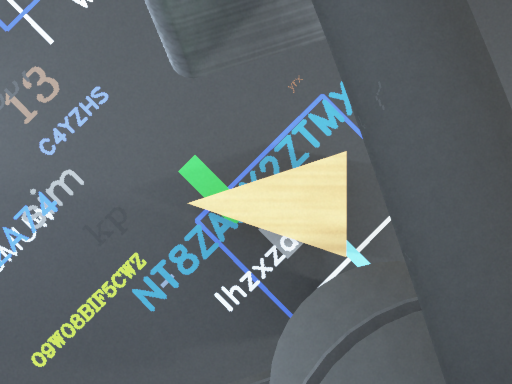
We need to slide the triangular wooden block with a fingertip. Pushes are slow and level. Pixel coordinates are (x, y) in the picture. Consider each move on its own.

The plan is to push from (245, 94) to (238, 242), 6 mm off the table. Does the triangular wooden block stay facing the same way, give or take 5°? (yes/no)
no

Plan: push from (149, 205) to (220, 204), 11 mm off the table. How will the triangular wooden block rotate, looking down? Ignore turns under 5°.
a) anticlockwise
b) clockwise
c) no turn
c

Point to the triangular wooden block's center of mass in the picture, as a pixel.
(290, 203)

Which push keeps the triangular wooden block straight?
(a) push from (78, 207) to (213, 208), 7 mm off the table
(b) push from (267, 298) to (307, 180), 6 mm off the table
(a)

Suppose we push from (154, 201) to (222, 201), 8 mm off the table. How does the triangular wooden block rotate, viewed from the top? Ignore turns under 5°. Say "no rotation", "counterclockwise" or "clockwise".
no rotation

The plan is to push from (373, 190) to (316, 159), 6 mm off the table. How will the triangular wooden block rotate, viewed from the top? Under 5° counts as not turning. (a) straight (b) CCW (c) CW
b

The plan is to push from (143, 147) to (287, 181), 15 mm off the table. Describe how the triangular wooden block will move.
It slides along with almost no turn.

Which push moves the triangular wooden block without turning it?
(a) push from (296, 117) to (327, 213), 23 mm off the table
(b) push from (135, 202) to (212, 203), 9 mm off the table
(b)
